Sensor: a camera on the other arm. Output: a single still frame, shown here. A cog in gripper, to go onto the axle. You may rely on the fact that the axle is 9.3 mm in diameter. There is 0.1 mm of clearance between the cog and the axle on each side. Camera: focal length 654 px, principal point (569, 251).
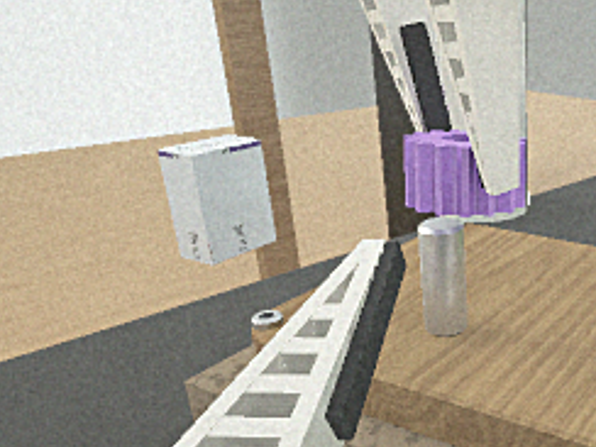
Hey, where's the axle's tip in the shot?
(440, 223)
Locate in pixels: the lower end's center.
(466, 202)
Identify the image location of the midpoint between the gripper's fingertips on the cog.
(470, 173)
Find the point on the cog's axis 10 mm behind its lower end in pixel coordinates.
(466, 152)
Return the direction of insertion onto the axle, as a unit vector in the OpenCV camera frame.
[-0.02, 0.93, 0.37]
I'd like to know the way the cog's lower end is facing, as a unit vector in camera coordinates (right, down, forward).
[-0.04, 0.95, 0.30]
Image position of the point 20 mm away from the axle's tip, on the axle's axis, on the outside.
(434, 125)
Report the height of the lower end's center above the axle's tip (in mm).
4.8 mm
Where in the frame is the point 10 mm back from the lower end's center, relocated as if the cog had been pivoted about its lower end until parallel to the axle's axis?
(464, 153)
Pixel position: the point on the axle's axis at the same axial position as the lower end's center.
(439, 201)
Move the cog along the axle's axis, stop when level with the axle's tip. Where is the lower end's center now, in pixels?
(467, 224)
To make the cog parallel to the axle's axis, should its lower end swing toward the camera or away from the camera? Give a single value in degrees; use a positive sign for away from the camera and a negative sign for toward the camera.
+3.8
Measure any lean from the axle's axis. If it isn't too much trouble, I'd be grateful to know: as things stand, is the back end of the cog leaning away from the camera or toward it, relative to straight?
Away
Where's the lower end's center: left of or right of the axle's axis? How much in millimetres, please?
right, 5.4 mm
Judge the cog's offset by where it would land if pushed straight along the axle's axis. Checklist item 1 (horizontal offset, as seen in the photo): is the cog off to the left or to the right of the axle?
Right
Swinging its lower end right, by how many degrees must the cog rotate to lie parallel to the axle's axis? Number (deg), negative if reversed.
+2.2
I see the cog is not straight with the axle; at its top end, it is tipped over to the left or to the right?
It is tipped to the right.
